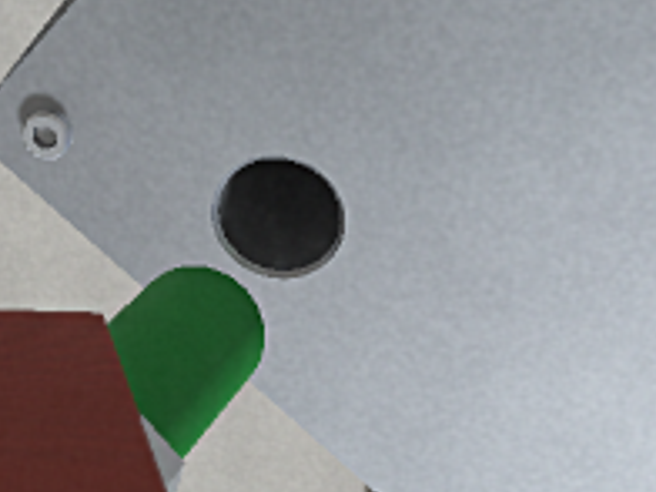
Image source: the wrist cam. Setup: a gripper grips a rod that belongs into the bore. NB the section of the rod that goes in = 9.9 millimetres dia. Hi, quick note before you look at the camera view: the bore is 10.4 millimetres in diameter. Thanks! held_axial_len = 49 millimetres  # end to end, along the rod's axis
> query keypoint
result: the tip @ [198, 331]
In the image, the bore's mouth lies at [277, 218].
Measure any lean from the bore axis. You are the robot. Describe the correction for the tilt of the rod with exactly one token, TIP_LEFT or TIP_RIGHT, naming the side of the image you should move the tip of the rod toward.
TIP_LEFT
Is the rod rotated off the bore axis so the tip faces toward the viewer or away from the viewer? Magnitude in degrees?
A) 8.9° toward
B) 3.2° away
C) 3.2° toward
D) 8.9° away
D
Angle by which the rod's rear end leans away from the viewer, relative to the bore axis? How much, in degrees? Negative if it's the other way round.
-8.9
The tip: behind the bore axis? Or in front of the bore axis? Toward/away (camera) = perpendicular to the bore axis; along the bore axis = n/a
in front
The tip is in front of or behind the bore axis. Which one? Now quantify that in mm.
4.1 mm in front
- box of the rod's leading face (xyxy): [134, 265, 264, 396]
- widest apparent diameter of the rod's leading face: 137 px
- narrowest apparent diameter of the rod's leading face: 124 px
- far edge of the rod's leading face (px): [171, 387]
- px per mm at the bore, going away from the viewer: 10.6
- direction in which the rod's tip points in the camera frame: [0.37, -0.41, 0.84]
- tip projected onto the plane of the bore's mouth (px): [275, 168]
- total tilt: 11.6°
